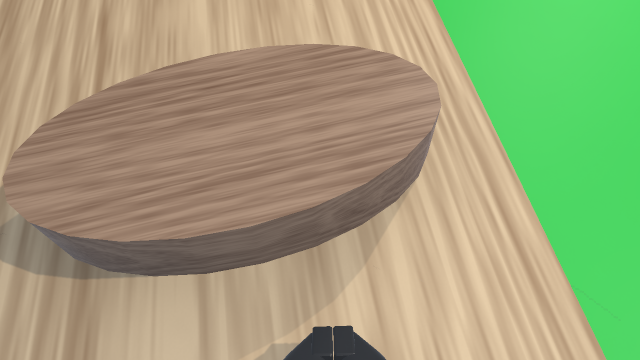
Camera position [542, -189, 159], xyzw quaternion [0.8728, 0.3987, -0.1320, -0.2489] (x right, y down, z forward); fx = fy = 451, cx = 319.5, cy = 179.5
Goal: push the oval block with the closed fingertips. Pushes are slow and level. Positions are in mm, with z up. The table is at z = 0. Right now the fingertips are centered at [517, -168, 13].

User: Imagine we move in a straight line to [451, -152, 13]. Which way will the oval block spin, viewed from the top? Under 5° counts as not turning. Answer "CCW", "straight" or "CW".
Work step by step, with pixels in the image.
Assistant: The push goes from [333, 343] to [251, 182].
In the image, it goes mostly up.
The center of mass is at [238, 153].
The push's line passes through the center of mass.
Pushing up, through the center of mass, slides it with almost no turn.
Answer: straight

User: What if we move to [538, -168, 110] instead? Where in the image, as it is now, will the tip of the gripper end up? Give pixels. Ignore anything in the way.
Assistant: [457, 292]
